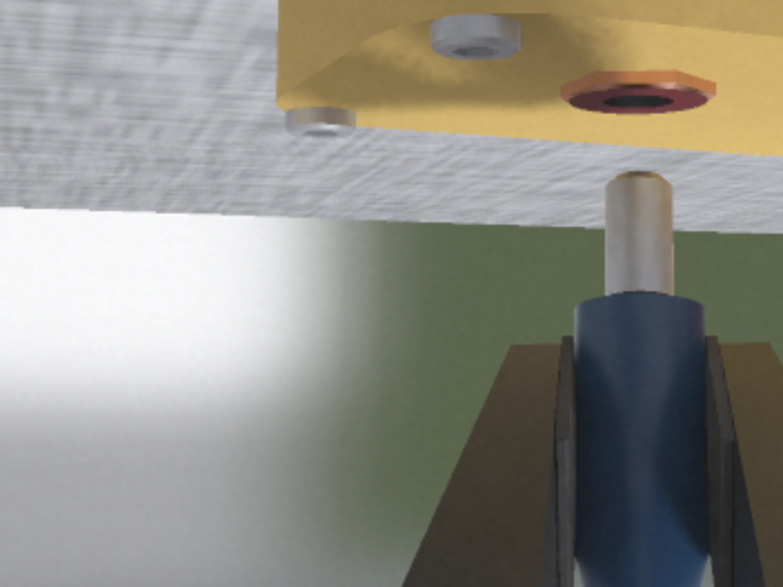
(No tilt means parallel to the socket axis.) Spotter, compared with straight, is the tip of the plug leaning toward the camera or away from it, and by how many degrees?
Away from the camera, 11°
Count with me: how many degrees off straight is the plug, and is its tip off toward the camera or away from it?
11 degrees, away from the camera.
